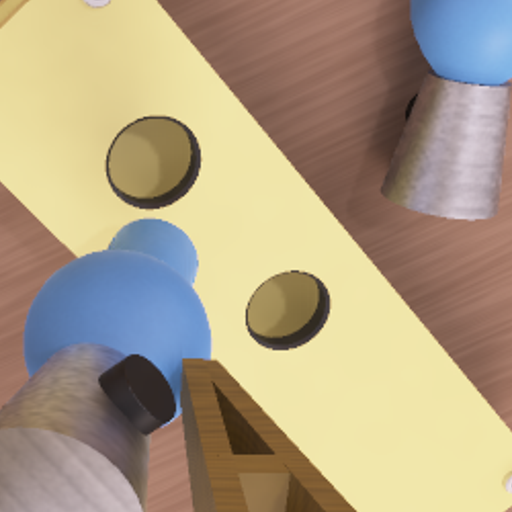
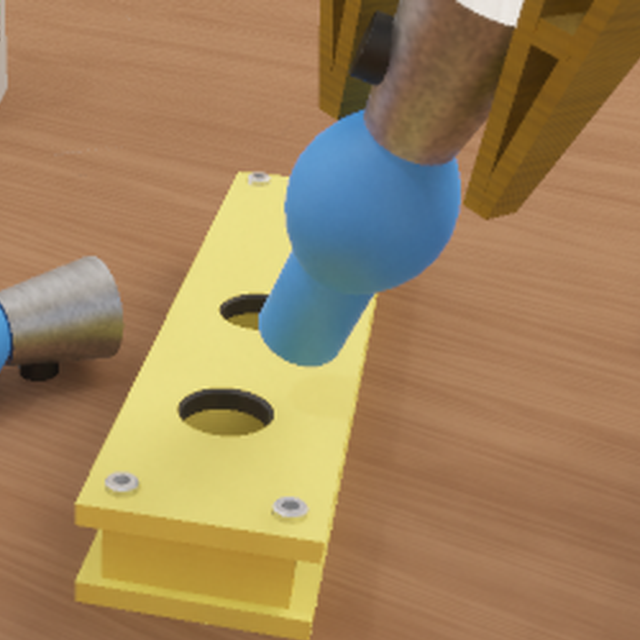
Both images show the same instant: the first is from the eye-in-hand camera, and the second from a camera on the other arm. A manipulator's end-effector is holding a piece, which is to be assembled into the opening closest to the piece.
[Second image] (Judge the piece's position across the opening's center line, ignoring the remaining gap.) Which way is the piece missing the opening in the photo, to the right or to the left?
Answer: It's missing it to the right.
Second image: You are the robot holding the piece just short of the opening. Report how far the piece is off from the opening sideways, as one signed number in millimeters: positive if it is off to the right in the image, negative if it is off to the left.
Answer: +10.0 mm
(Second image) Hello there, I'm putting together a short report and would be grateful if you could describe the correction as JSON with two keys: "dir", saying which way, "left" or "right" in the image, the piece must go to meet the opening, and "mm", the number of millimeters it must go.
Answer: {"dir": "left", "mm": 10.0}
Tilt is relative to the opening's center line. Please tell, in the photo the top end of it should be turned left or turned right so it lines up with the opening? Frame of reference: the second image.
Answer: left
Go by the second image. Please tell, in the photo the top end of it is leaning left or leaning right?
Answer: right
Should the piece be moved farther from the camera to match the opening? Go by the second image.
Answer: No
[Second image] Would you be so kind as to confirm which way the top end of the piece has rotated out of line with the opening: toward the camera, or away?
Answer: Toward
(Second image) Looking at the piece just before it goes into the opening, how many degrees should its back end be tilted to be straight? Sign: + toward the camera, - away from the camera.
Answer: -16.7°
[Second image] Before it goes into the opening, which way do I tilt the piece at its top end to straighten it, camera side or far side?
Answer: Far side
